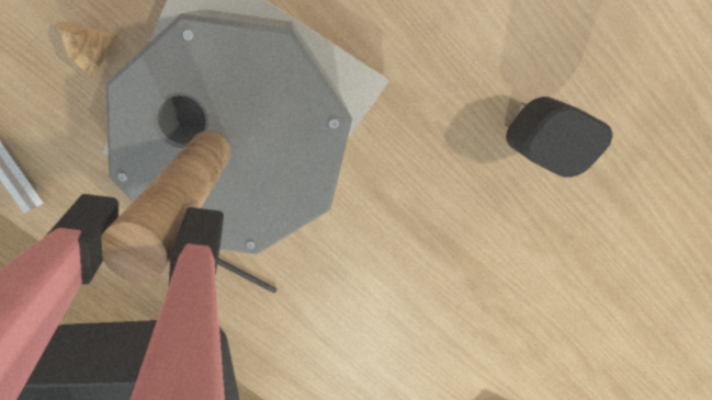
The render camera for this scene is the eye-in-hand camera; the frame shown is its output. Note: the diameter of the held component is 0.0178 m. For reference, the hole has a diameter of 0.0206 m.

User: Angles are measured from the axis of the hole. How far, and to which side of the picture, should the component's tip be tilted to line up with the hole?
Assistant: 4.0° to the left

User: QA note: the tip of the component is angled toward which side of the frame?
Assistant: Right

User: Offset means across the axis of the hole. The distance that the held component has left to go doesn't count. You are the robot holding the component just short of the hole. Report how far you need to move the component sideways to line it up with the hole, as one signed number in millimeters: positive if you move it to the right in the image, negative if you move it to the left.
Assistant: -12 mm

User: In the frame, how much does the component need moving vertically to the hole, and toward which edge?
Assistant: 12 mm, toward the top edge
